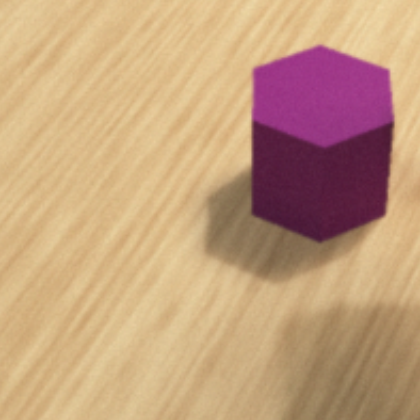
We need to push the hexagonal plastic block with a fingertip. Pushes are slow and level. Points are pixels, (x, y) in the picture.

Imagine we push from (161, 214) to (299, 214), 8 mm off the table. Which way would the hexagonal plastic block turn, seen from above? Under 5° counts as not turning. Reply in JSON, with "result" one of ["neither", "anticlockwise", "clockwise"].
{"result": "anticlockwise"}
